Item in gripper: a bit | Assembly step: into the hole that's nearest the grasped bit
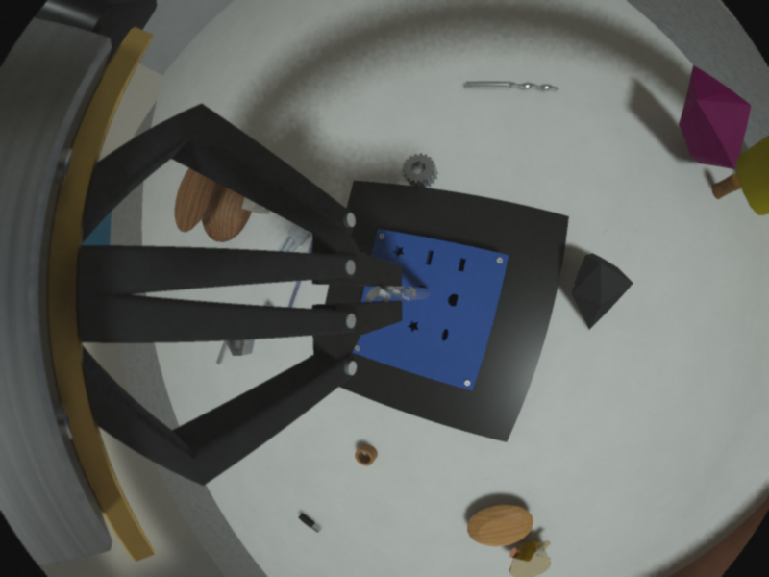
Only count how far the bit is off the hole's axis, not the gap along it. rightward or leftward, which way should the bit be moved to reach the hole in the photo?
leftward
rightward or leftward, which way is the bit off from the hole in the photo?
rightward
